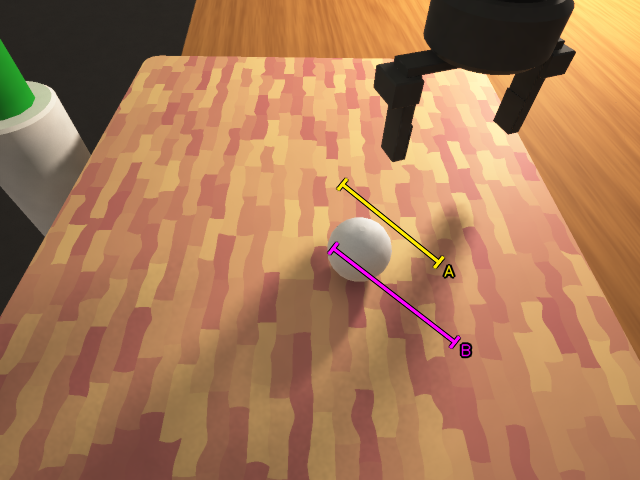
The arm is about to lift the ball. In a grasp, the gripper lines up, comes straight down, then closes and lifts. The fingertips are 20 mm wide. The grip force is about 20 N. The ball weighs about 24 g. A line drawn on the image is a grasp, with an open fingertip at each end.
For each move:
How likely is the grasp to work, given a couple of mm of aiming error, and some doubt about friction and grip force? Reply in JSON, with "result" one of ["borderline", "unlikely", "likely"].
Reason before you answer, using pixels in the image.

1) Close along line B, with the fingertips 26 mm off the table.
Open fingertips: (333, 248) and (454, 342)
Way in: a finger hits the ball at (343, 227).
Answer: {"result": "unlikely"}
